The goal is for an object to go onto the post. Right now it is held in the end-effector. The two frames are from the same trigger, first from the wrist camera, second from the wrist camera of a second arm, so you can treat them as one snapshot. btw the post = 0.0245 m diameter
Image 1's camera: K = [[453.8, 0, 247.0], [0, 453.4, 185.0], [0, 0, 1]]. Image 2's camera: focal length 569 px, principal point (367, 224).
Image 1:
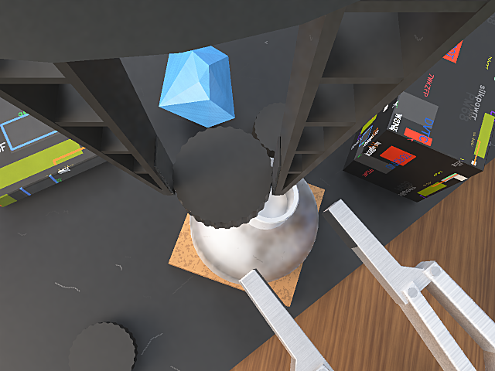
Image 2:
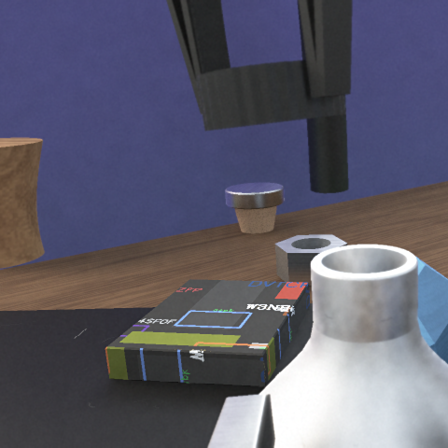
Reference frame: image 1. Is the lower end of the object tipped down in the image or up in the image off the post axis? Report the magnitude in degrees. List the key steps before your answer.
Lower end at (224, 182)
10 mm back along its center line: (222, 174)
If it were straight, that would be at (226, 174)
The difference has a component of 0.3 px down in the image
At about 2.97 px/mm, that's 0.3 / 2.97 = 0.1 mm
Its upper end leans asin(0.1 / 10) = 1° that way, so its lower end points up in the image
Answer: Up, 1°
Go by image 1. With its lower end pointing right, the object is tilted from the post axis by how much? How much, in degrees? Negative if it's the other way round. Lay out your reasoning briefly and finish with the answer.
Lower end at (224, 182)
10 mm back along its center line: (222, 174)
If it were straight, that would be at (226, 174)
The difference has a component of 3.6 px left
At about 3.1 px/mm, that's 3.6 / 3.1 = 1.2 mm
Its upper end leans asin(1.2 / 10) = 7° that way, so its lower end points right
Answer: 7
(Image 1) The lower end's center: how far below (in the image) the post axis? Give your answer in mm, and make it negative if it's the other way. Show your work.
Lower end at (224, 182), post at (270, 194)
Gap along the axis ≈ 30.7 mm
Pushed straight on, it lands at (219, 202)
Its miss has a component of 9.7 px down in the image
Scale that way ≈ 2.36 px/mm
Offset = 9.7 / 2.36 = 4.1 mm
Answer: 4.1
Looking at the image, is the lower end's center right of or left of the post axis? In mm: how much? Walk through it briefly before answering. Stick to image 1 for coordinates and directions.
Lower end at (224, 182), post at (270, 194)
Gap along the axis ≈ 30.7 mm
Pushed straight on, it lands at (219, 202)
Its miss has a component of 51.1 px left
Scale that way ≈ 2.41 px/mm
Offset = 51.1 / 2.41 = 21.2 mm
Answer: Left, 21.2 mm
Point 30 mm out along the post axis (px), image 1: (284, 173)
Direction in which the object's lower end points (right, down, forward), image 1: [0.00, 0.25, 0.97]
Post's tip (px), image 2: (364, 259)
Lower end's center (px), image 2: (276, 122)
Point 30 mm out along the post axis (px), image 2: (361, 127)
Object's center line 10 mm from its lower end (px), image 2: (270, 78)
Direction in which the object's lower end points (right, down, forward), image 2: [0.12, 0.97, 0.19]
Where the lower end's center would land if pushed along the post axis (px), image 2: (284, 249)
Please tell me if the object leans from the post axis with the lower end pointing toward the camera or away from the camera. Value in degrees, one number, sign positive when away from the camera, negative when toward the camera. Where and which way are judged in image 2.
-4
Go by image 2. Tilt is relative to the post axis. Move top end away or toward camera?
toward
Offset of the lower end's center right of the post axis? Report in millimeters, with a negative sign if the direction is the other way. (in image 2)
-18.8
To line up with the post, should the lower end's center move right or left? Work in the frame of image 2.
Right
